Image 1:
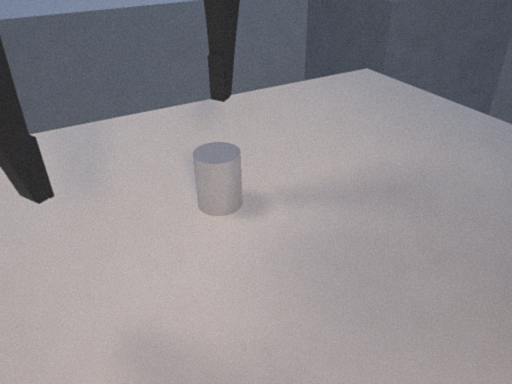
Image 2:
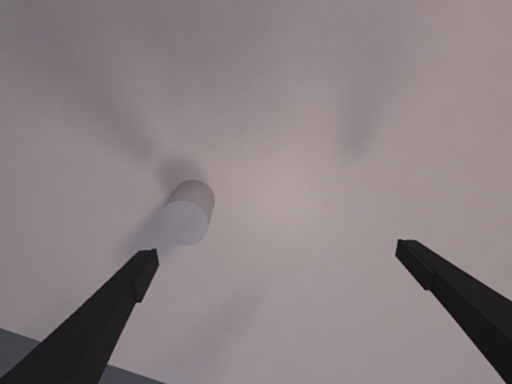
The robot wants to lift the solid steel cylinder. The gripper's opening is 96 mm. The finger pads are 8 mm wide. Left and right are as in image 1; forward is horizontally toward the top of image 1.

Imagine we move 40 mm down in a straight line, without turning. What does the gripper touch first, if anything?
The solid steel cylinder
